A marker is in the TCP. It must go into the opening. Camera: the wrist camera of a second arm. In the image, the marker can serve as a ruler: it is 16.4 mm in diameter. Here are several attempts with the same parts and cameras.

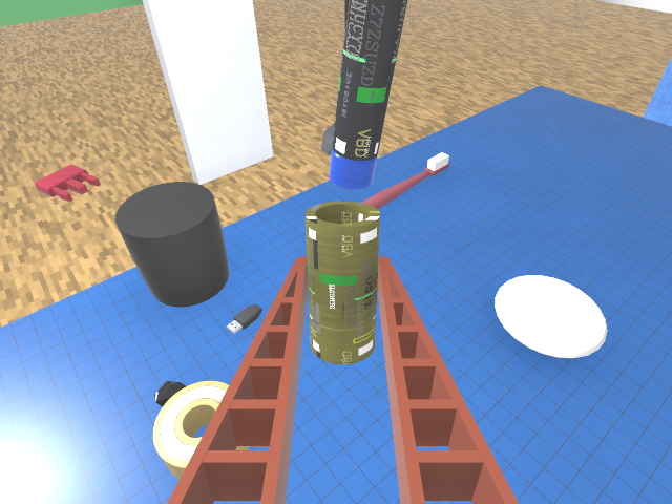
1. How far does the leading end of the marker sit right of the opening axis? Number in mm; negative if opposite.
3

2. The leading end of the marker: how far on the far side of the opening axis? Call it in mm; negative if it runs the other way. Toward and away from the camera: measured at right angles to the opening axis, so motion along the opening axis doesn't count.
-2

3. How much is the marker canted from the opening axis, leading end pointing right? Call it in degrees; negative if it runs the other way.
-7
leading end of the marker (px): (350, 179)

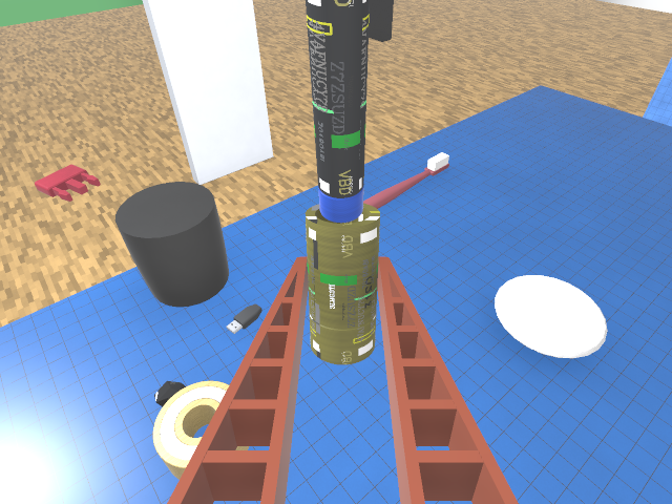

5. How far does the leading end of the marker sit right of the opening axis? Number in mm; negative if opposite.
-1

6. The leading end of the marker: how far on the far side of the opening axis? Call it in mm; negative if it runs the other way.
-4

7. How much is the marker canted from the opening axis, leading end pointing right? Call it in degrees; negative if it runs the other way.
1
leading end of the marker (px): (341, 209)

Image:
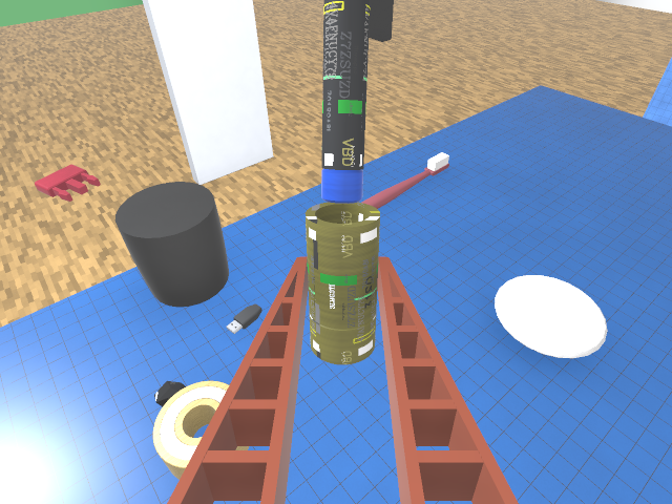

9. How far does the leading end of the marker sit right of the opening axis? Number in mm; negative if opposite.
0

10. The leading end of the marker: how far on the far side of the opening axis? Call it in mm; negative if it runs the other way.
6

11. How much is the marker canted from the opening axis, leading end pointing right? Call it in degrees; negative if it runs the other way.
-2
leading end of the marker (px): (341, 200)

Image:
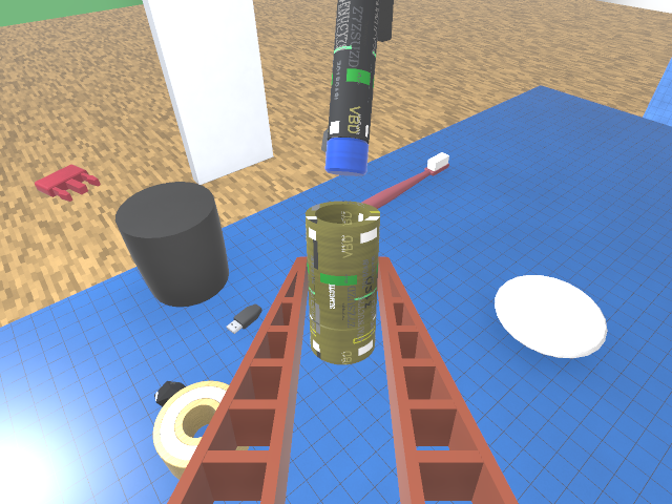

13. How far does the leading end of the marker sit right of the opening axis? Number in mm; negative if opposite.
1

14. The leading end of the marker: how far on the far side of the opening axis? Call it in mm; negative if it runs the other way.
7

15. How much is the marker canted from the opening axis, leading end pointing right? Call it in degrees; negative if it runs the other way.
-4
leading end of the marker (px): (345, 173)

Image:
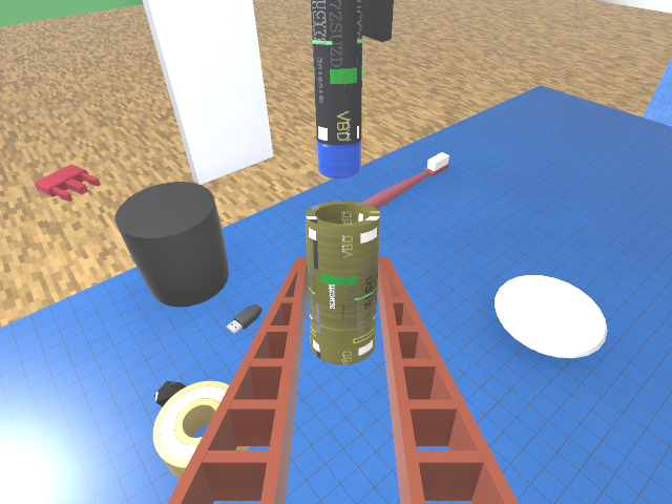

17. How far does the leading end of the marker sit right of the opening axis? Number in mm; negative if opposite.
-1

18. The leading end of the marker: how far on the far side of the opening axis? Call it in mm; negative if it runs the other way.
3

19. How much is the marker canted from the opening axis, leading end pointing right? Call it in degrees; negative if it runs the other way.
1
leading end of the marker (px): (339, 171)

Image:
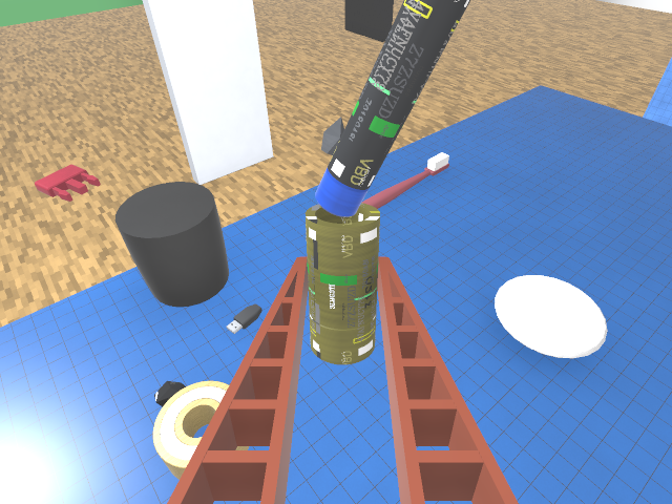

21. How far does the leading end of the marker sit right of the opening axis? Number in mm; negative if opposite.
-3

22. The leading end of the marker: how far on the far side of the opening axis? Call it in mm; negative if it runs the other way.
-9

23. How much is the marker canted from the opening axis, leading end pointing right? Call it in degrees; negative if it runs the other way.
-24
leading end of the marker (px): (334, 204)

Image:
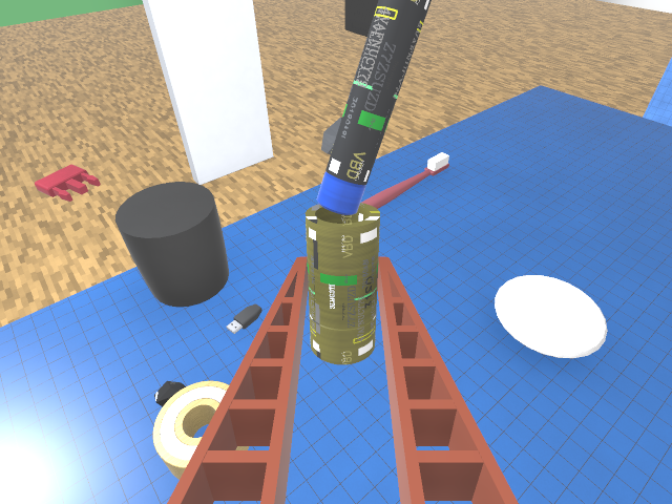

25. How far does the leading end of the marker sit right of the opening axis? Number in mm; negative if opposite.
-3

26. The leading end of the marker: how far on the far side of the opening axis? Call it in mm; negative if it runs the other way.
0

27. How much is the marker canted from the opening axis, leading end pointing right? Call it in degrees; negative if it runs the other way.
-18
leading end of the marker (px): (336, 207)

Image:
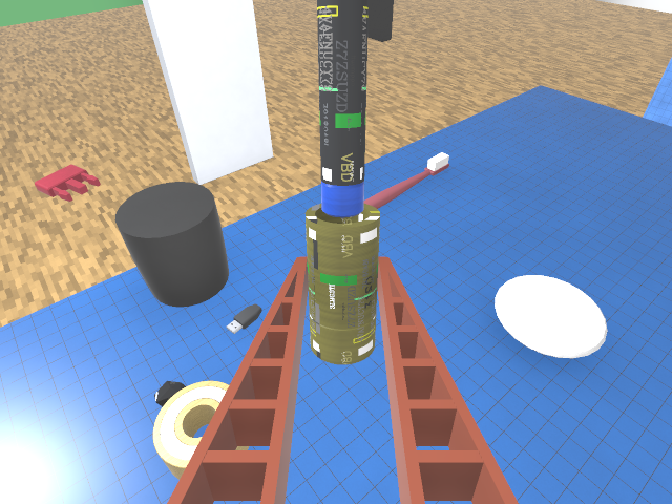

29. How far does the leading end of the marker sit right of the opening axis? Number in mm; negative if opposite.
0

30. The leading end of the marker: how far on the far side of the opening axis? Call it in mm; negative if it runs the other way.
0

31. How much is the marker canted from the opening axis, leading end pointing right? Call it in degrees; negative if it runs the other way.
0
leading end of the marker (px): (342, 210)
